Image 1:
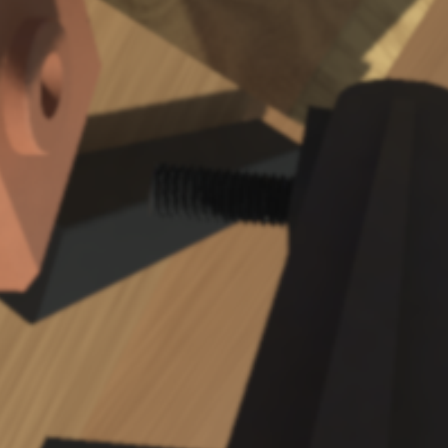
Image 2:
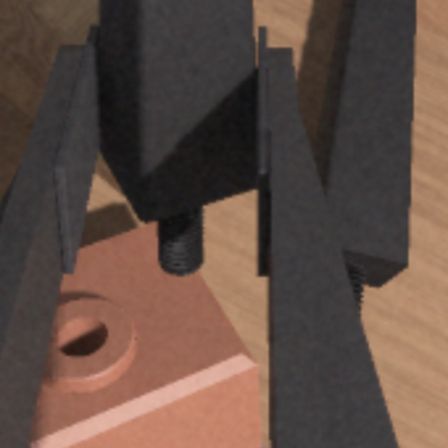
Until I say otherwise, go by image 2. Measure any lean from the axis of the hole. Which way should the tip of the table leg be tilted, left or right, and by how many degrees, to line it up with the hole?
Right, 3 degrees
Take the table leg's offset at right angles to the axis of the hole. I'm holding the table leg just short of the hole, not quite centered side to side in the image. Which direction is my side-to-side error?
Rightward.
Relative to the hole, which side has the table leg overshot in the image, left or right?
Right
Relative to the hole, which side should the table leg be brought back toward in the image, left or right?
Left
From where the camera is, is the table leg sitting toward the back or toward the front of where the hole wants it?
back
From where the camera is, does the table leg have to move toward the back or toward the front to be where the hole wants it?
front
